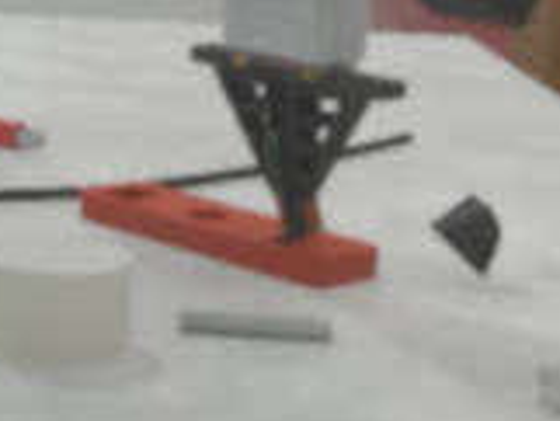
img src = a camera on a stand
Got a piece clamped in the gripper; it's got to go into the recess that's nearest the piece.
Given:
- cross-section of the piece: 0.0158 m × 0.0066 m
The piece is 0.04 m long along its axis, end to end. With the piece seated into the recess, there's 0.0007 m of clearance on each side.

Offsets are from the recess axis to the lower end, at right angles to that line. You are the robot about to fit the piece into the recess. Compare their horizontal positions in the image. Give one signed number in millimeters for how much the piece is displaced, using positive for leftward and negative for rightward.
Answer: -5.1 mm
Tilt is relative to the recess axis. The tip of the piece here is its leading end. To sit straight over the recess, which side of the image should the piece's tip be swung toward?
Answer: Left
